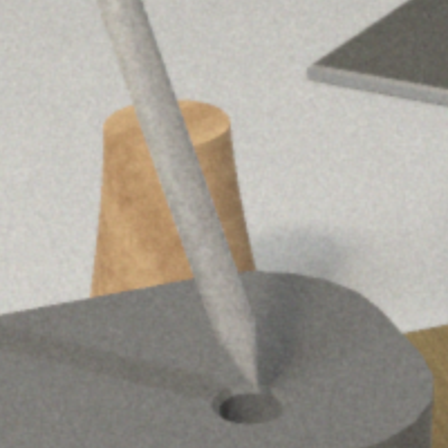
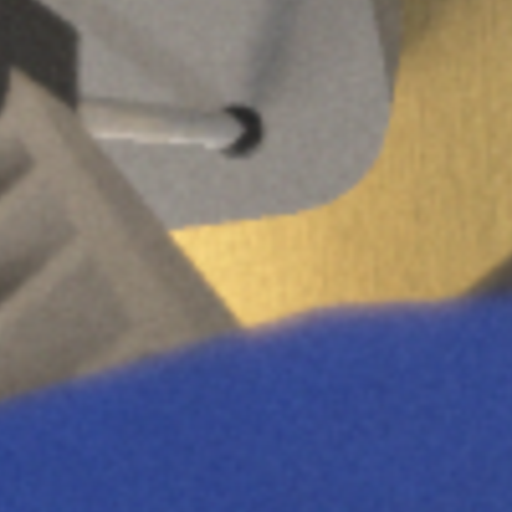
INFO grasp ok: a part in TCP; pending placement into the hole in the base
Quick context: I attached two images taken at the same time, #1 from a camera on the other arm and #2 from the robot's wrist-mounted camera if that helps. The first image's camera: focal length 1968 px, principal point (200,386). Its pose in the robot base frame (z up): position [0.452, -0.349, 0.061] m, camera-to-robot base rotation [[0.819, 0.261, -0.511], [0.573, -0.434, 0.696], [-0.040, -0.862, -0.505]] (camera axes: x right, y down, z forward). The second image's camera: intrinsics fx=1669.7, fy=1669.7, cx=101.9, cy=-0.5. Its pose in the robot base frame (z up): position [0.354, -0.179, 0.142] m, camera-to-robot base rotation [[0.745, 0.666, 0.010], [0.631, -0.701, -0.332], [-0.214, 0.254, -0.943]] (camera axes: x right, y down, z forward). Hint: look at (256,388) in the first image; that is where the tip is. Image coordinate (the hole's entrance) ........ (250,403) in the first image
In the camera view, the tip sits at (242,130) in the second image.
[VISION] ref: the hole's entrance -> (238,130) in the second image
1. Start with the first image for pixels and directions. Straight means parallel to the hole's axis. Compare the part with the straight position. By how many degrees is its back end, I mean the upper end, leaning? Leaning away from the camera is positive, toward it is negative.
+19°
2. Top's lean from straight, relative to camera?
19° away from the camera.
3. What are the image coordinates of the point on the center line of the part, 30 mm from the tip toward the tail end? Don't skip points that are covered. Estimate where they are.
(129,31)
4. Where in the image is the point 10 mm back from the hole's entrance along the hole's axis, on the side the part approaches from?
(247,293)
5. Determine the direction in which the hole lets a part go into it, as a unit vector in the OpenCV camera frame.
[0.04, 0.86, 0.50]
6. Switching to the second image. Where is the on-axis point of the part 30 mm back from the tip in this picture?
(110,117)
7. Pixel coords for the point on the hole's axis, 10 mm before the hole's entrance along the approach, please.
(224,164)
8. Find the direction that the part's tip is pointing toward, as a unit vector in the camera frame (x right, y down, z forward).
[0.45, 0.11, 0.88]
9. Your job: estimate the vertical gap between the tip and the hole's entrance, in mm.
1 mm
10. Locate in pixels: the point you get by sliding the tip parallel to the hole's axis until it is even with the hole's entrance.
(243,127)
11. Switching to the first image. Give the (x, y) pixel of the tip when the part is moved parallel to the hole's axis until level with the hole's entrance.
(256,400)
